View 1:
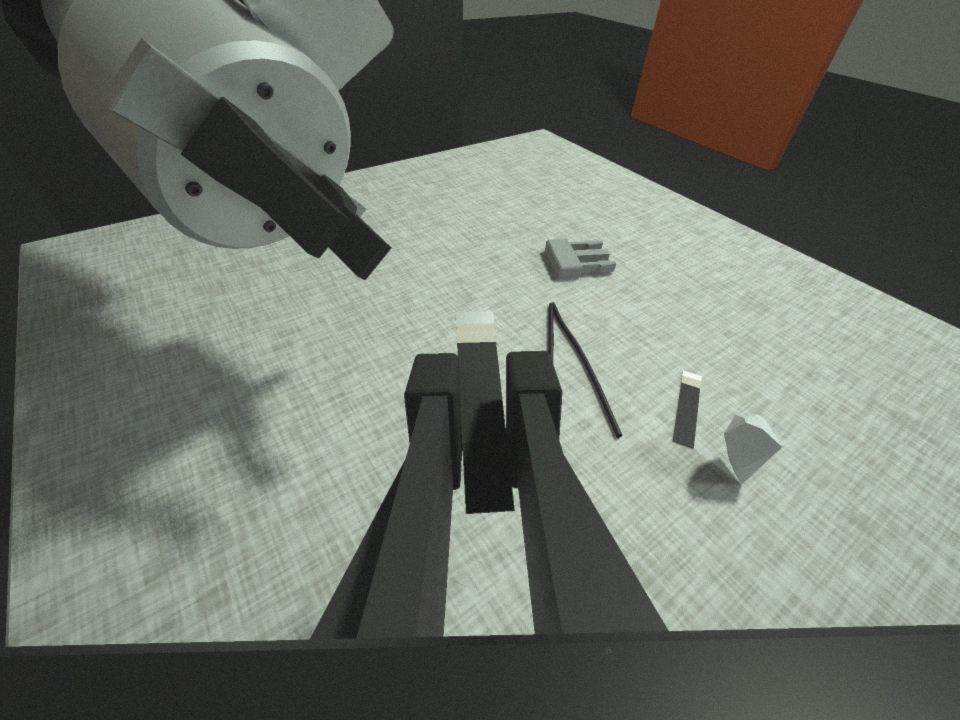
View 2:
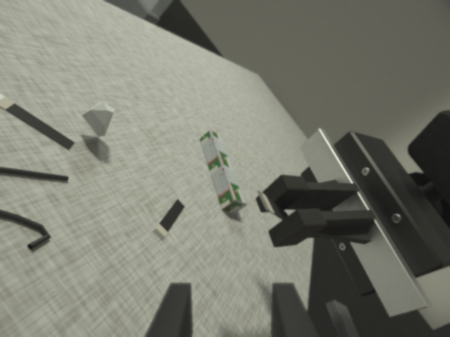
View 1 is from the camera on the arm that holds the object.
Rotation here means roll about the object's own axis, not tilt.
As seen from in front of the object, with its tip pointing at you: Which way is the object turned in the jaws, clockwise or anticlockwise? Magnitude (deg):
Anticlockwise, 4 degrees
